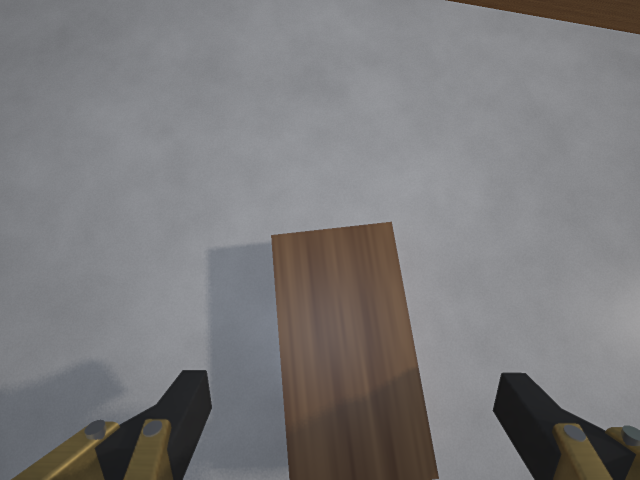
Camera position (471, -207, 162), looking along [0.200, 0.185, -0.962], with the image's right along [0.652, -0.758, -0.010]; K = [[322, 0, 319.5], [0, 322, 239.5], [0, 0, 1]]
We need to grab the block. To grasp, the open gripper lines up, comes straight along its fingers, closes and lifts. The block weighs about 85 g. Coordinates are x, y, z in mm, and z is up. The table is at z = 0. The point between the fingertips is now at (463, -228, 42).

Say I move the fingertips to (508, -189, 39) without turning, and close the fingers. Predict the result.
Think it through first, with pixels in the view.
Open fingertips: (226, 228) and (472, 229)
Their height above the table: 39 mm
Way in: clear.
Between the pads: nothing. They close 8 mm short of it.
Answer: The fingers miss it, and close on air.
